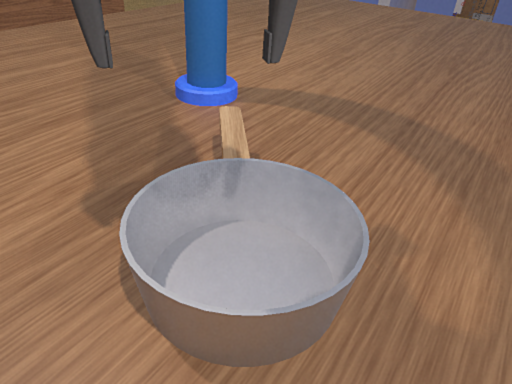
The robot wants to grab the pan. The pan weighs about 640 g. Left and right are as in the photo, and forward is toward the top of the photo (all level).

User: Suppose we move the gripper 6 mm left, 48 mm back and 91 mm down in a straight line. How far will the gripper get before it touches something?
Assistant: All the way
